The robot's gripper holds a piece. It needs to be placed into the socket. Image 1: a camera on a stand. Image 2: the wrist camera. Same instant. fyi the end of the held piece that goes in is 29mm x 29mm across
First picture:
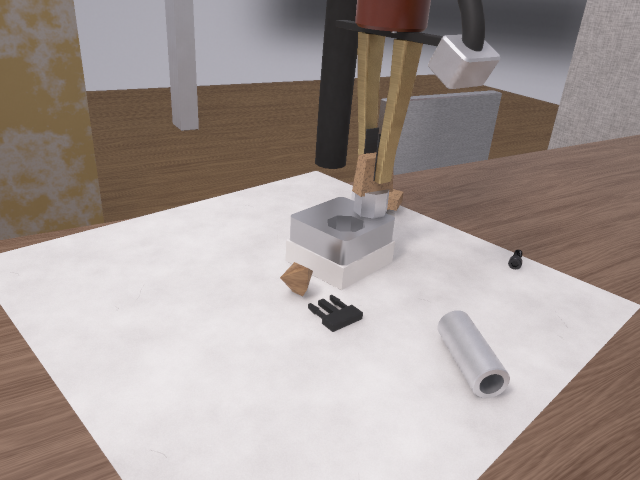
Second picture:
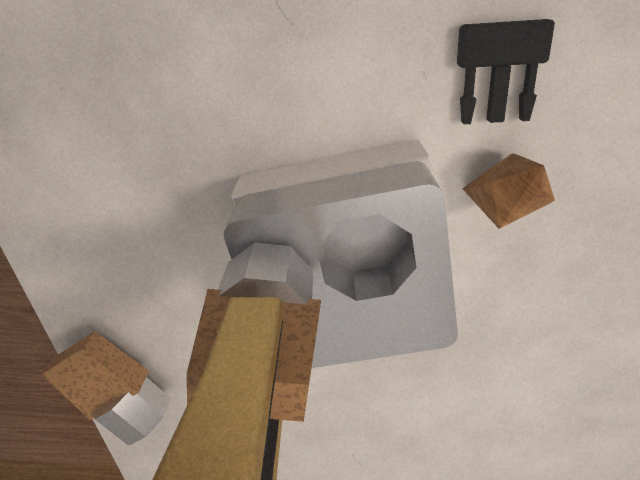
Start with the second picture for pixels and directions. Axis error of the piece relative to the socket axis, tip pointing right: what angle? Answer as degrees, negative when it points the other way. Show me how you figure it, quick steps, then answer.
Tip at (270, 278)
10 mm back along its center line: (267, 295)
If it were straight, that would be at (266, 295)
The difference has a component of 0.2 px right
At about 3.04 px/mm, that's 0.2 / 3.04 = 0.1 mm
Its tail end leans asin(0.1 / 10) = 1° that way, so its tip points left
Answer: -1
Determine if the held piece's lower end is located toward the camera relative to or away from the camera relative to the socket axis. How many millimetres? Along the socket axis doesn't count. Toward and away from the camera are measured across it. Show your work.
The second picture: tip at (270, 278), socket at (367, 259)
The first picture: tip at (370, 211), socket at (346, 223)
Let g be the gap along the axis, d the offset away from the second picture's camera, and s the offset to the right in the second picture
s ≈ -33.2 mm
In the second picture it looks 1.8 mm out along the axis: 0.51 g + 0.84 d + 0.18 s = 1.8
In the first picture it looks 12.8 mm out along the axis: 0.91 g + 0.33 d - 0.26 s = 12.8
Solving: g = 1.6 mm, d = 8.3 mm
Answer: 8.3 mm away
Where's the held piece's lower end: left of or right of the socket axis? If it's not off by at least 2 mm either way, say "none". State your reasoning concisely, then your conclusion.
Tip at (270, 278), socket at (367, 259)
Gap along the axis ≈ 1.5 mm
Pushed straight in, it lands at (270, 276)
Its miss has a component of 95.7 px left
Scale that way ≈ 2.88 px/mm
Offset = 95.7 / 2.88 = 33.2 mm
Answer: Left
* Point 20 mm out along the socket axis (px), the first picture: (348, 202)
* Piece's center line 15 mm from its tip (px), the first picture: (371, 196)
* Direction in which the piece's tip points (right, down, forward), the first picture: [-0.06, 0.89, 0.46]
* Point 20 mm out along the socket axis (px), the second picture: (372, 292)
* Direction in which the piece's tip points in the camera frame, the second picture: [0.01, -0.46, 0.89]
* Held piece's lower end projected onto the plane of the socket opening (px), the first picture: (369, 213)
